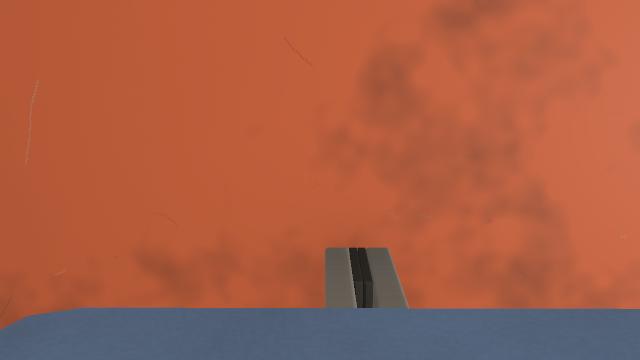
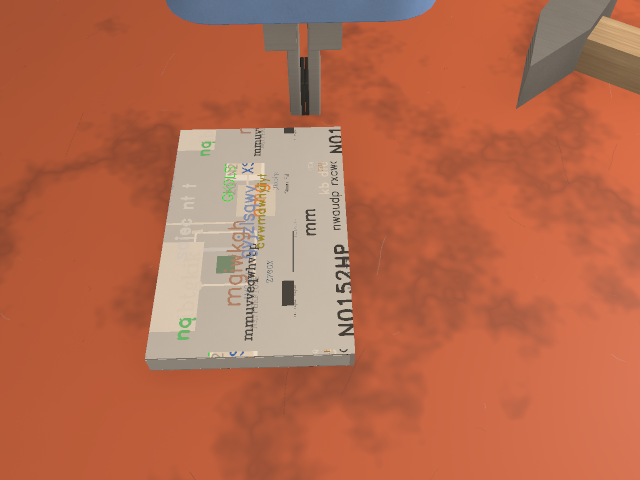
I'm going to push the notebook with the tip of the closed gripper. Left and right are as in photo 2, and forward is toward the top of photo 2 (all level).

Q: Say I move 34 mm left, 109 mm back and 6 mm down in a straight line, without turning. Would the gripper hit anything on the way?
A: Yes
